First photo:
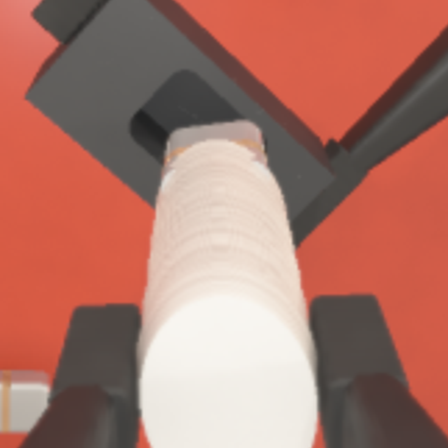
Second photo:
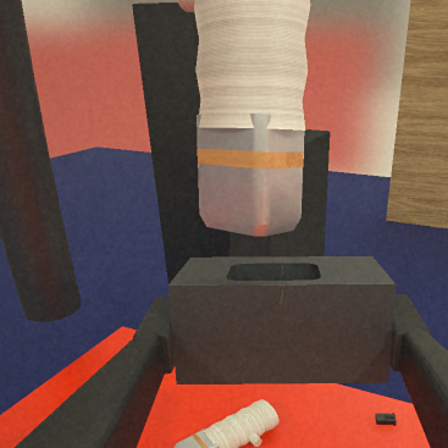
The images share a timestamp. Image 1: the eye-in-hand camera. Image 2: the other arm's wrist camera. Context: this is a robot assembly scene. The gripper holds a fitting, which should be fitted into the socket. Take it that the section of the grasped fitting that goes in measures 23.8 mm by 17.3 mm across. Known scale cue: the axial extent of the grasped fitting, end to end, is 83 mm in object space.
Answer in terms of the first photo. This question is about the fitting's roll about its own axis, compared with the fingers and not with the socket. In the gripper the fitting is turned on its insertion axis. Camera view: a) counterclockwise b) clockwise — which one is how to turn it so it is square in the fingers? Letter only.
b
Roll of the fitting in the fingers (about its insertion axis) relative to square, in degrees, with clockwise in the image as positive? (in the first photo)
-5°
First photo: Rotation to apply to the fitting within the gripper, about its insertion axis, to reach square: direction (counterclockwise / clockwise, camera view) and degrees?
clockwise, 5°
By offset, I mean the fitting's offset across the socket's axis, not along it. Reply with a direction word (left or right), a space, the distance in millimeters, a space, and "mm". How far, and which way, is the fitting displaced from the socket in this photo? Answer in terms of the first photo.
right 3.5 mm
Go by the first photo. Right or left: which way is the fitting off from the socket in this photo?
It's off to the right.
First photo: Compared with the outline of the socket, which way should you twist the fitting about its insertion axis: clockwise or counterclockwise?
Twist it counterclockwise.
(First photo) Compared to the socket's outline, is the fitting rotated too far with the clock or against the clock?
with
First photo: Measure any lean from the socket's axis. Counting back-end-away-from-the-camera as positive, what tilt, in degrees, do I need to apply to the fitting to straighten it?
2 degrees
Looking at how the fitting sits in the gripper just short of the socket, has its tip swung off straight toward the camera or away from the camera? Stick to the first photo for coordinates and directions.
Its tip has swung 2° away from the camera.
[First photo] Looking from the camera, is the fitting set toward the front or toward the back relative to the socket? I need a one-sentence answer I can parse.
It is set toward the back.
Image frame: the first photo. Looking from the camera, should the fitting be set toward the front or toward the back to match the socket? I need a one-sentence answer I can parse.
It should be set toward the front.
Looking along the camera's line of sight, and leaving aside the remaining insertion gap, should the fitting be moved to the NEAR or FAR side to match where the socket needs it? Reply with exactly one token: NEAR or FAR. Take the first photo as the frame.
NEAR
